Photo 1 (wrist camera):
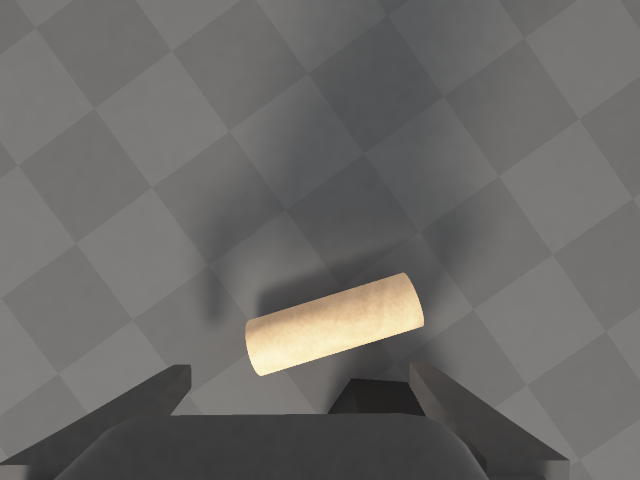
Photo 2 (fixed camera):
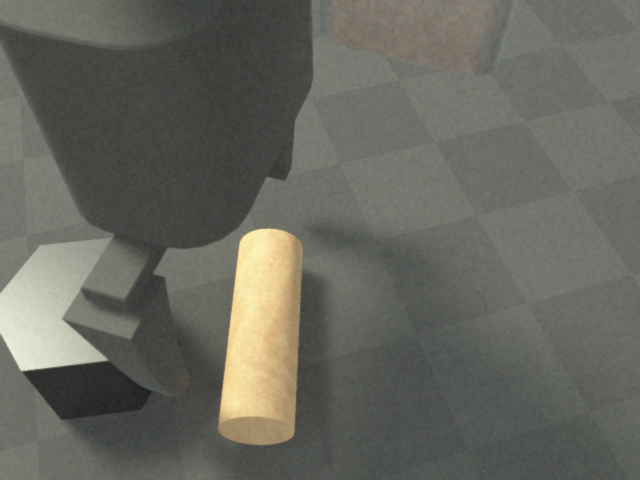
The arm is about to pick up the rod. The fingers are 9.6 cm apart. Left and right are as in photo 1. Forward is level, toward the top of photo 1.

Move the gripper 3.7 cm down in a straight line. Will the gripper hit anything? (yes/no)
yes
